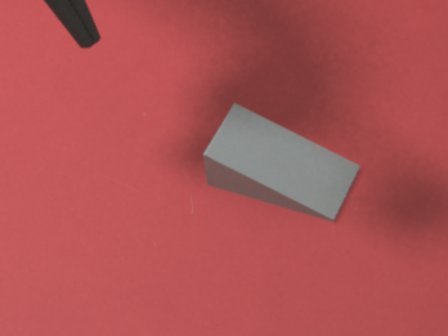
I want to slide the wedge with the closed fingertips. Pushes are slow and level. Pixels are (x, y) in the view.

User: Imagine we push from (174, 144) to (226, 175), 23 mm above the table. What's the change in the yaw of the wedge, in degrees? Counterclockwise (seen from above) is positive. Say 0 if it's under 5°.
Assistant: 21

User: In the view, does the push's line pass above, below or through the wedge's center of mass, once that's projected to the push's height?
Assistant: Below it

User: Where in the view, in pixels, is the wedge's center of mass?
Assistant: (265, 161)

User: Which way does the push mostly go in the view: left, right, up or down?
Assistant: right
